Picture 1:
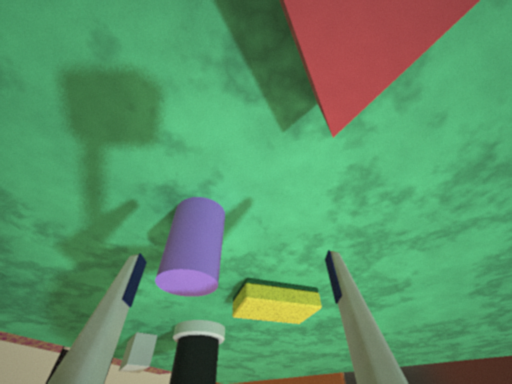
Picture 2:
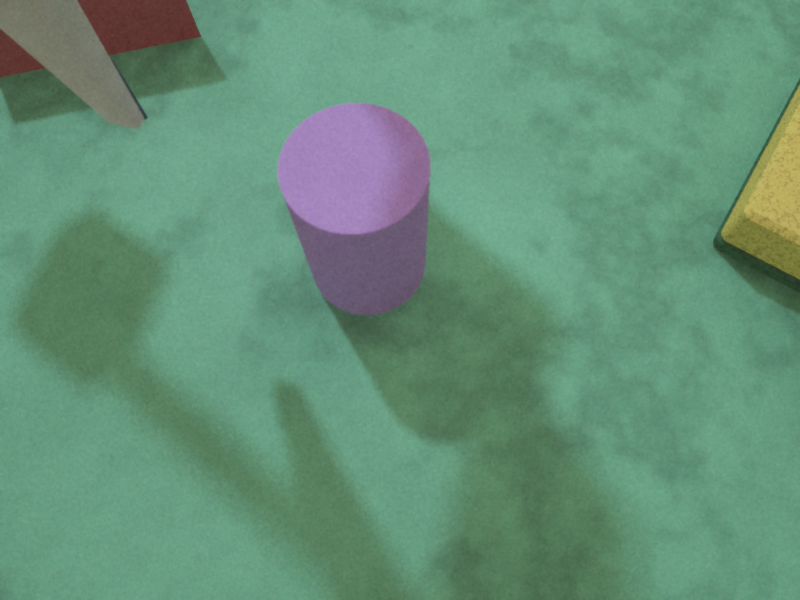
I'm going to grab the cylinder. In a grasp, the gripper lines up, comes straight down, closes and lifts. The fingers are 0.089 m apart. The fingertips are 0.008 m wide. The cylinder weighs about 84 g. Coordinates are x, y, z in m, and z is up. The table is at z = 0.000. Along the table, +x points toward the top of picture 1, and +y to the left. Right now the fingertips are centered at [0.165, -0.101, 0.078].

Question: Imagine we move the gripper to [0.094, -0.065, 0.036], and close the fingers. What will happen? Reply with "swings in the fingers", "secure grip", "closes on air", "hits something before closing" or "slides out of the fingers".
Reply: secure grip
